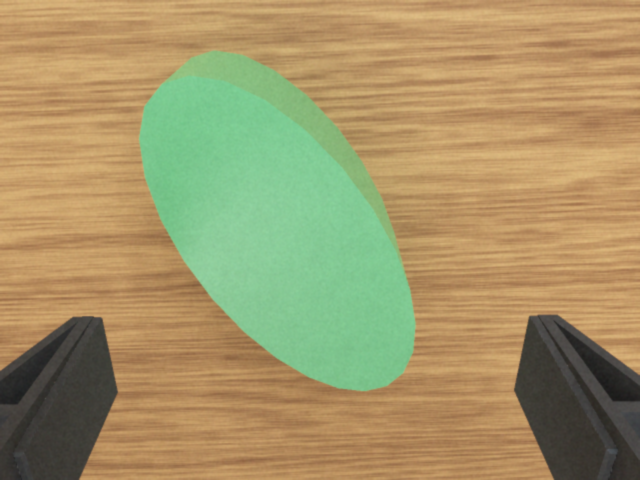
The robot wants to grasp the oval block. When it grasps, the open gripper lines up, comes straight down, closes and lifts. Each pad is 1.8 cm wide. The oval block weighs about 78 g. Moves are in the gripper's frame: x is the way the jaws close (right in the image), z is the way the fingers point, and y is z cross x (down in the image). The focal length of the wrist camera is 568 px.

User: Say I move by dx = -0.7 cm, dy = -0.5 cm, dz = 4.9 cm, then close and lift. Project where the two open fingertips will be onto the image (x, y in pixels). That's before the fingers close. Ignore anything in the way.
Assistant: (141, 218) and (436, 217)

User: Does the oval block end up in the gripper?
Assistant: Yes
